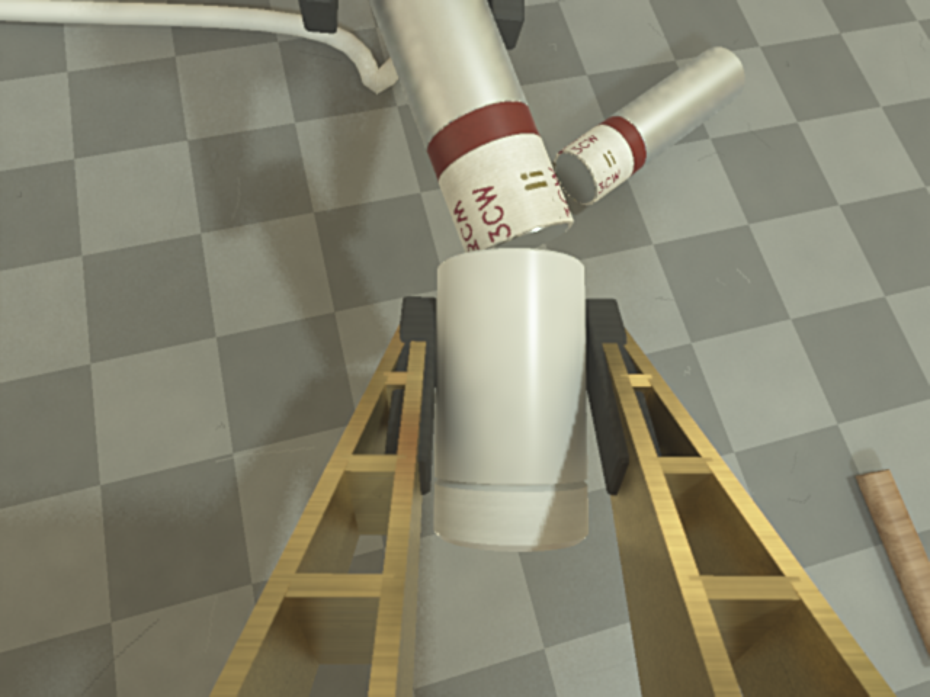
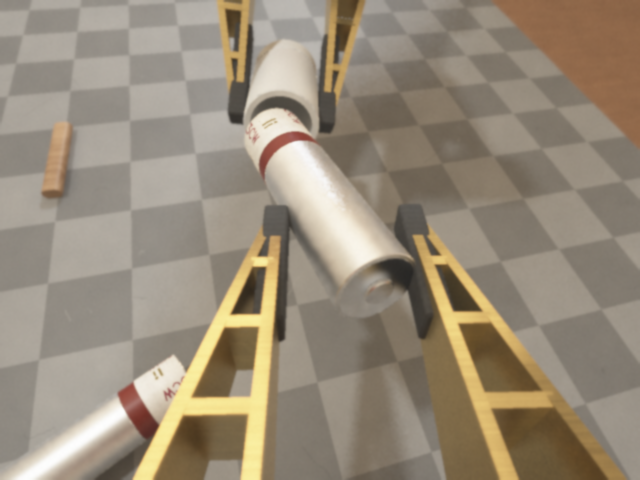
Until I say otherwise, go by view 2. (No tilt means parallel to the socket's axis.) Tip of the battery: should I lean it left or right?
Right.
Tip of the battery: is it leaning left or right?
Left.
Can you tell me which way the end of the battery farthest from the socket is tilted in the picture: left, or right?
Right
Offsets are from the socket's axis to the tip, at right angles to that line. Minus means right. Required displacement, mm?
-2 mm
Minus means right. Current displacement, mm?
2 mm
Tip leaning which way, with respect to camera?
Away from the camera.
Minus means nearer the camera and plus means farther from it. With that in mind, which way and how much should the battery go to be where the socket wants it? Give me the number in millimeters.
-2 mm
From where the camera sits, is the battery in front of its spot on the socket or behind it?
behind
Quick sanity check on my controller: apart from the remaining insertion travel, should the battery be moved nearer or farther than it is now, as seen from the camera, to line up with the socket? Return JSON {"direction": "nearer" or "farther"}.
{"direction": "nearer"}
